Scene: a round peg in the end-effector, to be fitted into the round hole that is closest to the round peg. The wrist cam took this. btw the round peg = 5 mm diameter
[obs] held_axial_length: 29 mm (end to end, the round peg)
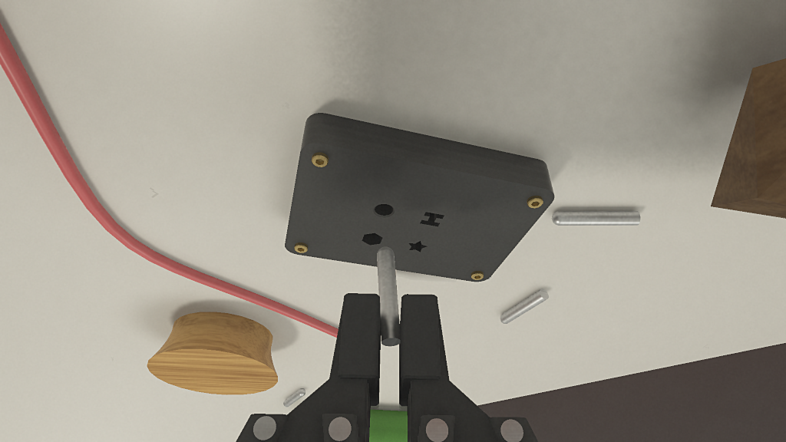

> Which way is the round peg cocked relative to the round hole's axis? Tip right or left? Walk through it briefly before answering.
Tip at (385, 248)
20 mm back along its center line: (389, 310)
If it were straight, that would be at (383, 311)
The difference has a component of 5.8 px right
At about 3.82 px/mm, that's 5.8 / 3.82 = 1.5 mm
Its back end leans asin(1.5 / 20) = 4° that way, so its tip points left
=> Left
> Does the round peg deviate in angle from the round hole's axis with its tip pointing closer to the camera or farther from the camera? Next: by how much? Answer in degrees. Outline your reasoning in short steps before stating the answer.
Tip at (385, 248)
20 mm back along its center line: (389, 310)
If it were straight, that would be at (383, 311)
The difference has a component of 0.3 px closer to the camera
At about 1.78 px/mm, that's 0.3 / 1.78 = 0.2 mm
Its back end leans asin(0.2 / 20) = 1° that way, so its tip points farther from the camera
=> Farther, 1°
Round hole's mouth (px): (383, 210)
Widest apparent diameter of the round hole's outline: 18 px
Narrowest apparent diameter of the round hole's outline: 12 px
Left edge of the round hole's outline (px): (374, 210)
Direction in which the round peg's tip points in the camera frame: [-0.07, -0.79, 0.61]
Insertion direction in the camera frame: [0.01, -0.79, 0.61]
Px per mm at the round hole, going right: 3.3
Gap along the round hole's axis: 14.2 mm
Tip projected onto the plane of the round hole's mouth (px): (386, 209)
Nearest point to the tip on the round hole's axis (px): (382, 249)
